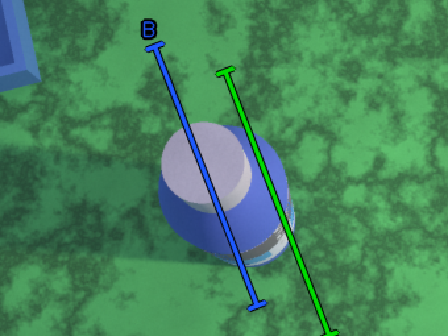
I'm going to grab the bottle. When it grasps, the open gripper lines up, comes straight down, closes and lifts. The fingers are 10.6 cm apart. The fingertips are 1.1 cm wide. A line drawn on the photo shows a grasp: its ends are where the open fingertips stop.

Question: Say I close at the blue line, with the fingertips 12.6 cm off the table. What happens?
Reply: It's held firmly, and lifts cleanly.
